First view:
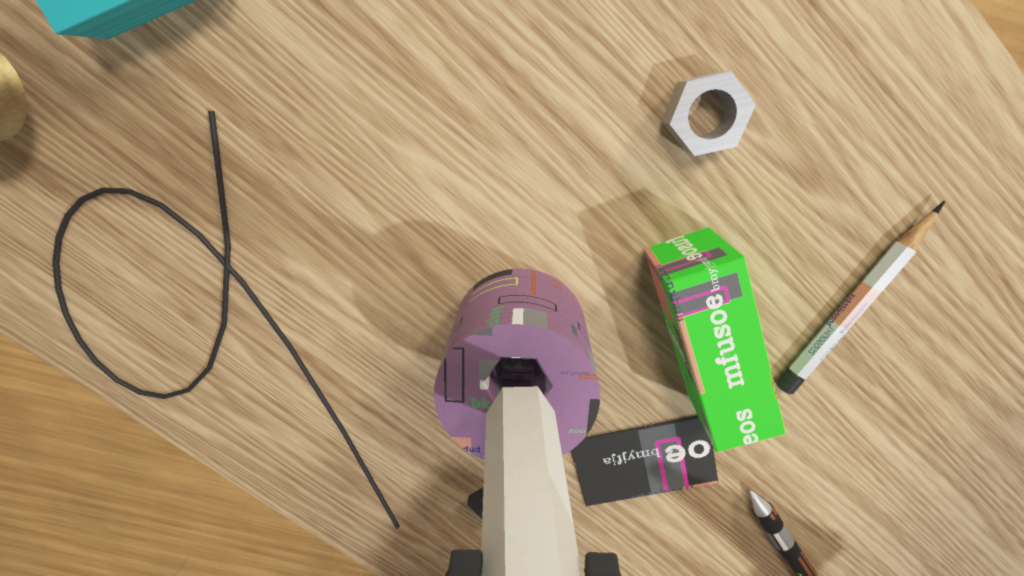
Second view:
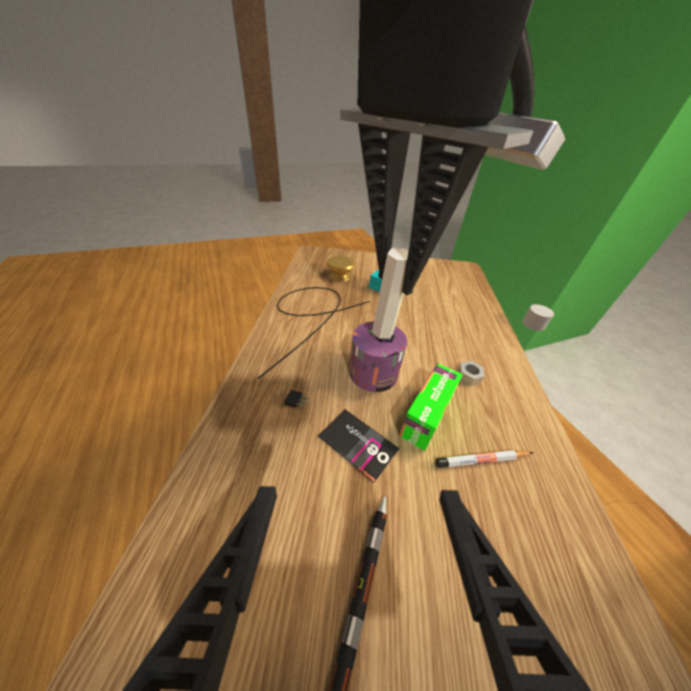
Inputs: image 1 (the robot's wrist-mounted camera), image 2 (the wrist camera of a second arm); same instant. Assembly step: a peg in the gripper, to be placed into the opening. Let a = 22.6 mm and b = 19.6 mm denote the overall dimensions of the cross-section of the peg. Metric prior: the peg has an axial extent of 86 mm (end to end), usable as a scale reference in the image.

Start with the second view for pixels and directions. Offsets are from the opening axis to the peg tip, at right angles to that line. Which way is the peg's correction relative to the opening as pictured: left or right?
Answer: Right
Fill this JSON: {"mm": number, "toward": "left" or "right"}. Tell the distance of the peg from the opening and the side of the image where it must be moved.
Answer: {"mm": 2.4, "toward": "right"}
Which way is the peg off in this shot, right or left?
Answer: It's off to the left.
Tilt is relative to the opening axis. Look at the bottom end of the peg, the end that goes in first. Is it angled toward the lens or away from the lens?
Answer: away
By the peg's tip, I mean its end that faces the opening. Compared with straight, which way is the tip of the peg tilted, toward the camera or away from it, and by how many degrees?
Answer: Away from the camera, 3°
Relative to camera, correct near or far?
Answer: Far
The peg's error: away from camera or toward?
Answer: Toward the camera.
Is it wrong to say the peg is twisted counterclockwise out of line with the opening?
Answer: No
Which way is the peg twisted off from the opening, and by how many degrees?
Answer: Counterclockwise, 3°
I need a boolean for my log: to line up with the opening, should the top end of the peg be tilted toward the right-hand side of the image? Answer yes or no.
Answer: no
